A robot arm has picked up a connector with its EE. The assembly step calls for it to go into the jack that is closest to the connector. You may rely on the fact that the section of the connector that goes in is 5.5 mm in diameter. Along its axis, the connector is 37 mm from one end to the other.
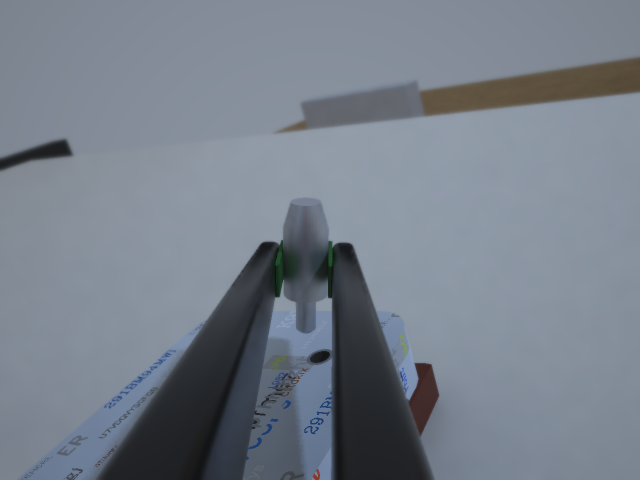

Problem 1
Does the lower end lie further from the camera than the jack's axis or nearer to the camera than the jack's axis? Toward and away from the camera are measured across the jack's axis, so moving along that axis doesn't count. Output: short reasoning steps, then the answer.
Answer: Lower end at (305, 330), jack at (320, 356)
Gap along the axis ≈ 10.2 mm
Pushed straight in, it lands at (315, 361)
Its miss has a component of 2.8 px nearer to the camera
Scale that way ≈ 1.8 px/mm
Offset = 2.8 / 1.8 = 1.6 mm
=> nearer
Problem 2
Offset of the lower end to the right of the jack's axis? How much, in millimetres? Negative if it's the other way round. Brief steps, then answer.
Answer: Lower end at (305, 330), jack at (320, 356)
Gap along the axis ≈ 10.2 mm
Pushed straight in, it lands at (315, 361)
Its miss has a component of 5.2 px to the left
Scale that way ≈ 3.56 px/mm
Offset = 5.2 / 3.56 = 1.5 mm
=> -1.5
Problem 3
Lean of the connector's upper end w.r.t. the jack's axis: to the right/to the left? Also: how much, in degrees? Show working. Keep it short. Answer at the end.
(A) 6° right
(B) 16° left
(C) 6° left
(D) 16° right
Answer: Lower end at (305, 330)
30 mm back along its center line: (305, 226)
If it were straight, that would be at (273, 230)
The difference has a component of 31.6 px to the right
At about 3.86 px/mm, that's 31.6 / 3.86 = 8.2 mm
Its upper end leans asin(8.2 / 30) = 16° that way, so its lower end points to the left
=> D
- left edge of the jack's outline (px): (310, 360)
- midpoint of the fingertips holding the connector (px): (306, 255)
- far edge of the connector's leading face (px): (304, 326)
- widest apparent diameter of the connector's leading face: 14 px
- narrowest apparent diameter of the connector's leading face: 7 px
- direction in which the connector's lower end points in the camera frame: [-0.01, 0.95, 0.31]
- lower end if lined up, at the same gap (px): (310, 325)
